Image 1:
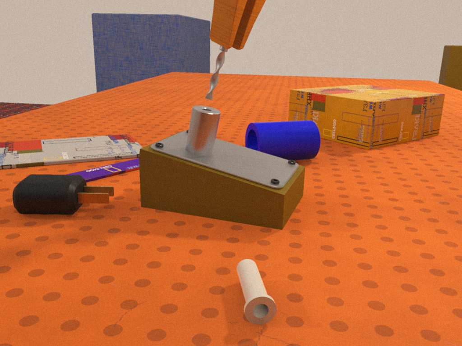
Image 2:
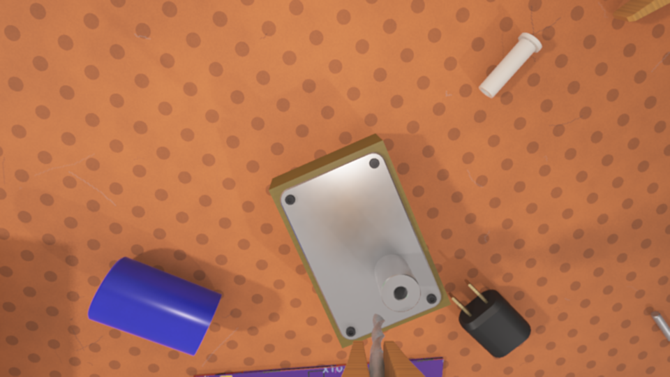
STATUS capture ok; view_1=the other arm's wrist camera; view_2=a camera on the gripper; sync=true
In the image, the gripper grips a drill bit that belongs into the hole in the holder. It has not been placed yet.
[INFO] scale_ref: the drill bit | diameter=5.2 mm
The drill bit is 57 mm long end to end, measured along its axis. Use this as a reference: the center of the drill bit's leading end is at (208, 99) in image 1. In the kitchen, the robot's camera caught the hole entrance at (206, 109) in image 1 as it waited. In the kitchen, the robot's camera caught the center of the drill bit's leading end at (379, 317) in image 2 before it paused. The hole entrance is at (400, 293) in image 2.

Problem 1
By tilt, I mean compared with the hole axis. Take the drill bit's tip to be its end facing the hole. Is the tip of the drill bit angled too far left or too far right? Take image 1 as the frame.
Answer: Too far left
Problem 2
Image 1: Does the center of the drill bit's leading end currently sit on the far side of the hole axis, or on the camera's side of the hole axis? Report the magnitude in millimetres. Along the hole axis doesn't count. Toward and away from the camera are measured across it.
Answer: Far side, 14 mm
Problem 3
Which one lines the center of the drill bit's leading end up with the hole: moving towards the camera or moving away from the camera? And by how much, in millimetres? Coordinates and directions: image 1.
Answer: Towards, 14 mm
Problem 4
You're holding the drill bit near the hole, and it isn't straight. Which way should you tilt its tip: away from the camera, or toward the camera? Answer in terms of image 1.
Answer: away
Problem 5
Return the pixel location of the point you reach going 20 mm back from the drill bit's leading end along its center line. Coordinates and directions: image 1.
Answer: (217, 68)
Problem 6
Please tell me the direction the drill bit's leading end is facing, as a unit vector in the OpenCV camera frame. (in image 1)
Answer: [-0.30, 0.91, 0.27]
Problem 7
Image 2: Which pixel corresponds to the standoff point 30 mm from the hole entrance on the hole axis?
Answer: (414, 327)
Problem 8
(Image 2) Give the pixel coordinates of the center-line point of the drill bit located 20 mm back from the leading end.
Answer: (378, 341)
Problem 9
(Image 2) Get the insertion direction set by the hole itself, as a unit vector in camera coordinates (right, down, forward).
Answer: [0.00, -0.14, 0.99]
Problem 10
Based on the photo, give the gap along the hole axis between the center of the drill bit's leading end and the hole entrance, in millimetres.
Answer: 4 mm
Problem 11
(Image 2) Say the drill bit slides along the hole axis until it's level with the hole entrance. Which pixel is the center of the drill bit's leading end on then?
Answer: (378, 313)
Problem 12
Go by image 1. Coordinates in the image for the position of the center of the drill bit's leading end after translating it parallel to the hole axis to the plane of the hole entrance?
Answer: (207, 104)
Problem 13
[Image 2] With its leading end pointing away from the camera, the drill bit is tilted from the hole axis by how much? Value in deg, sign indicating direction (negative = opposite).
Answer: 3.9
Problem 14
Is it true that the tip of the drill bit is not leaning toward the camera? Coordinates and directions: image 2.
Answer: Yes
